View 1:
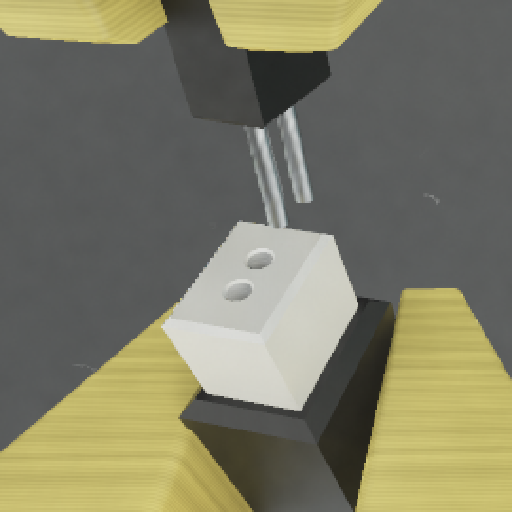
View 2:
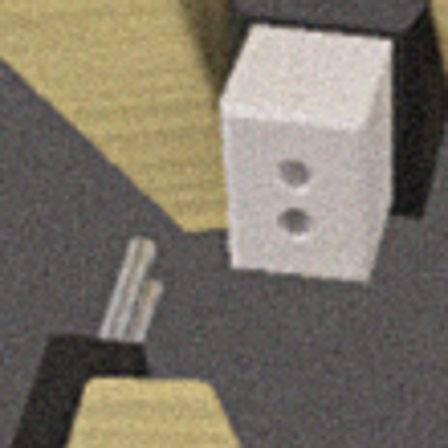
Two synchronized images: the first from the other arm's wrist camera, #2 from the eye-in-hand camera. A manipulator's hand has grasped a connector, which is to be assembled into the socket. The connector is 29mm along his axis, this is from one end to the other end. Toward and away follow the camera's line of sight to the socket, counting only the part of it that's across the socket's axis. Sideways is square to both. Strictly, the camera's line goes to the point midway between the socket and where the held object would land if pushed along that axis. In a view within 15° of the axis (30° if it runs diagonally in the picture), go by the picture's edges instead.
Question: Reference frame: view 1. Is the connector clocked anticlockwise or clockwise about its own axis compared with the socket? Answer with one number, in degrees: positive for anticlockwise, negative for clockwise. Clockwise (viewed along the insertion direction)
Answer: -1
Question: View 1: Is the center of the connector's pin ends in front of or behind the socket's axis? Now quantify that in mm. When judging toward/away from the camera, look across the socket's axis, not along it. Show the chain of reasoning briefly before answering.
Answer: View 1: leading end at [292, 210], socket at [248, 274]
View 2: leading end at [147, 267], socket at [295, 200]
Let g be the gap along the axis, d the offset away from view 1's camera, and s the offset to the right in view 1
s ≈ 3.4 mm
In view 1 it looks 2.2 mm out along the axis: 0.74 g + 0.67 d - 0.03 s = 2.2
In view 2 it looks -4.8 mm across the axis (right is positive): 0.87 d - 0.49 s = -4.8
Solving: g = 6.4 mm, d = -3.6 mm
Answer: 3.6 mm in front
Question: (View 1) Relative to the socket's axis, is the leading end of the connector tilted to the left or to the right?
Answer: Left
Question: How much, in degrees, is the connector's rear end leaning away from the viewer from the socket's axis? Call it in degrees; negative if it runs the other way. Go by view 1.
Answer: +9
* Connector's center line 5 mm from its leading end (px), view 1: [271, 121]
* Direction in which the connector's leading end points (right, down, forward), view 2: [0.08, -0.80, 0.59]
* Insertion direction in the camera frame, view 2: [0.06, -0.67, 0.74]
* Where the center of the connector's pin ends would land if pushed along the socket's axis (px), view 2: [184, 183]
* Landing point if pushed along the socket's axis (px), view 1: [325, 290]
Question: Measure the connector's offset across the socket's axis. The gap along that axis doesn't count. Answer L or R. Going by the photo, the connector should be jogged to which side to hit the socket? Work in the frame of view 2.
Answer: R
